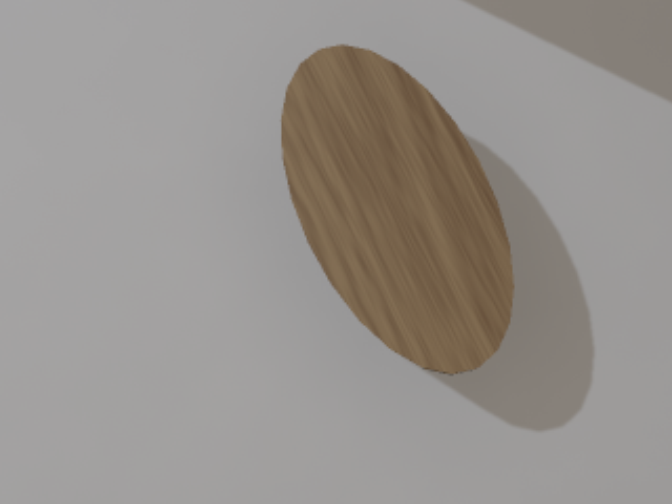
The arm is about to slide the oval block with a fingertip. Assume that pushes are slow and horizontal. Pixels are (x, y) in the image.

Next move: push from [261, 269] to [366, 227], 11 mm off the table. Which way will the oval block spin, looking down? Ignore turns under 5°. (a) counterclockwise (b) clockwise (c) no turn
c
